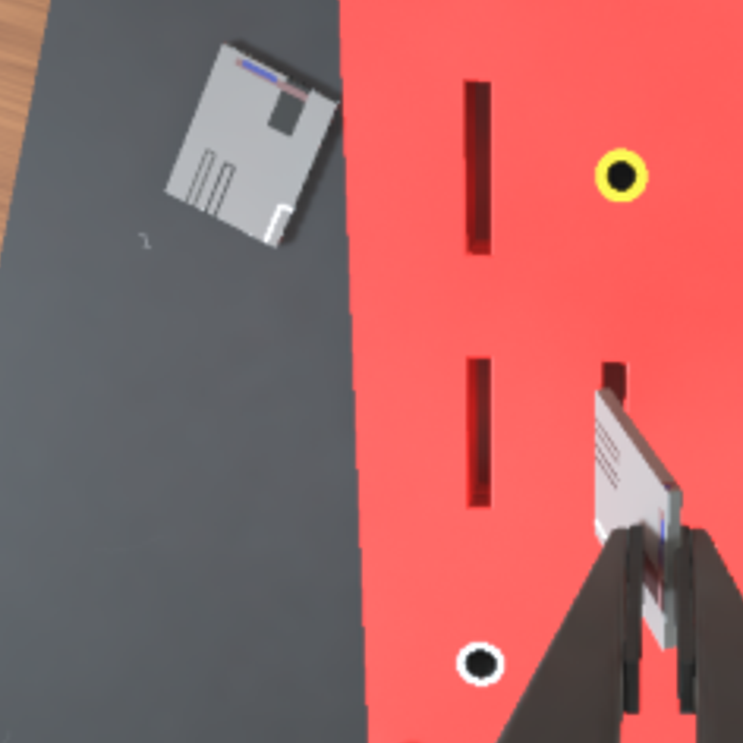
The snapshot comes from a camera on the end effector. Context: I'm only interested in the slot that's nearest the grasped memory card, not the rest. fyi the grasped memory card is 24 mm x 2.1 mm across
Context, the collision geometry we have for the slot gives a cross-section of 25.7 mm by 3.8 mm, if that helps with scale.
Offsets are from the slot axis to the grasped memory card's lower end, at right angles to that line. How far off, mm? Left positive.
1.4 mm
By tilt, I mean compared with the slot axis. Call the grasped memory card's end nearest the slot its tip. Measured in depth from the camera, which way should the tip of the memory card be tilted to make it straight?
Away from the camera
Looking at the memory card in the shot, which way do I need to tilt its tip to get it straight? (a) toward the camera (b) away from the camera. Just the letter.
b
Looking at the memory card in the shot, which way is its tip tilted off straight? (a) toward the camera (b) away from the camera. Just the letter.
a
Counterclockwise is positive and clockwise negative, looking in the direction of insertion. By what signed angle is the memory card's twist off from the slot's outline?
+2.8°
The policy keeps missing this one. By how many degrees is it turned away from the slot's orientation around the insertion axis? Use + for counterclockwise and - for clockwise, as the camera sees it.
2.8°
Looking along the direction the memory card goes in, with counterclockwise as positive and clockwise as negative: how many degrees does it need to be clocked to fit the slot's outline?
-2.8°
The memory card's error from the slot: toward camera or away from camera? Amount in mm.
Toward camera, 3.4 mm.
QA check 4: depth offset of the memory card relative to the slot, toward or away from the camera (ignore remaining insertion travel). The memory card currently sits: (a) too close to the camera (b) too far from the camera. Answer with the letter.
a
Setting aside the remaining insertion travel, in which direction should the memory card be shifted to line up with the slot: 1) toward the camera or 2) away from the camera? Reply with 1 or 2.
2
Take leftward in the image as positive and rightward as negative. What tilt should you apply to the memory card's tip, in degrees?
-18.4°
